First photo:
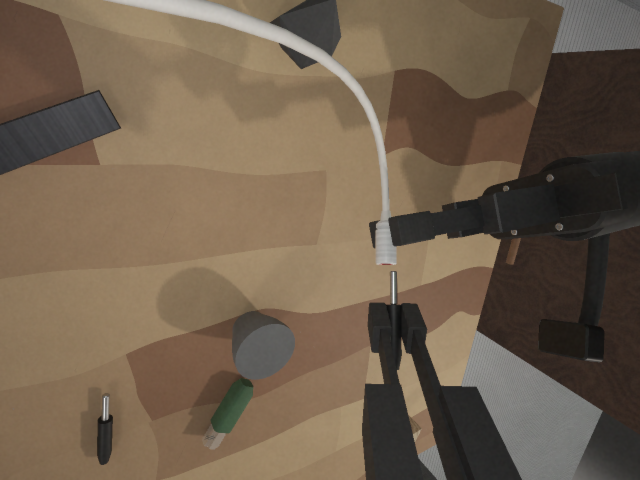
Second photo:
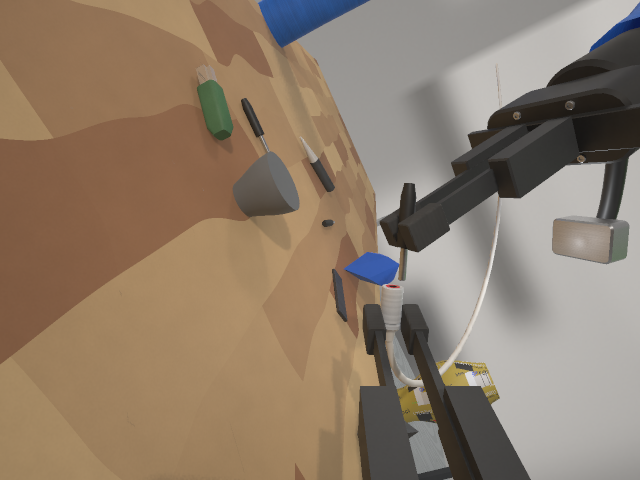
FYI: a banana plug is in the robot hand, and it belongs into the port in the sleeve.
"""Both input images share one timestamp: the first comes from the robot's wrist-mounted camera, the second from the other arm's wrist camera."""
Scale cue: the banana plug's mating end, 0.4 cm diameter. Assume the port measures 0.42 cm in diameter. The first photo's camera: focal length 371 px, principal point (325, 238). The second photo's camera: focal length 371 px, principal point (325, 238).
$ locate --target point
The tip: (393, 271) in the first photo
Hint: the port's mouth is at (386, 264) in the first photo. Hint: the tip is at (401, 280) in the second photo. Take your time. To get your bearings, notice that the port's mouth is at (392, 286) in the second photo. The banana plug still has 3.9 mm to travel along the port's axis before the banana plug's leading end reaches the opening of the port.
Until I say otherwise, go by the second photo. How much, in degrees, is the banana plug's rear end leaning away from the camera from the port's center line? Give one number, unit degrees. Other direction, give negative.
0

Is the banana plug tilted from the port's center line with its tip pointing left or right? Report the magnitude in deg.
0 deg

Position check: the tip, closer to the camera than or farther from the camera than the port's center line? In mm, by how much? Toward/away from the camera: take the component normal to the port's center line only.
1 mm closer

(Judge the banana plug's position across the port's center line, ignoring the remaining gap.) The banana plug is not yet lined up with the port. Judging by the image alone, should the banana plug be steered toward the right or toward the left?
Toward the left

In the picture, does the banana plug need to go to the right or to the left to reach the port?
It needs to go to the left.
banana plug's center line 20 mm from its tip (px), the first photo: (393, 308)
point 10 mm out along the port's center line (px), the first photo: (386, 282)
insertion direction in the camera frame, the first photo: [0.02, -0.99, 0.16]
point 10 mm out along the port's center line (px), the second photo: (394, 268)
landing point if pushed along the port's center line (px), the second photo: (401, 287)
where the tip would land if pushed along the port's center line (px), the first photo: (393, 263)

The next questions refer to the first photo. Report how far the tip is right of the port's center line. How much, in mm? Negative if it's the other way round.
4

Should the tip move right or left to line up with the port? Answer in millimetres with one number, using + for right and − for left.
-4
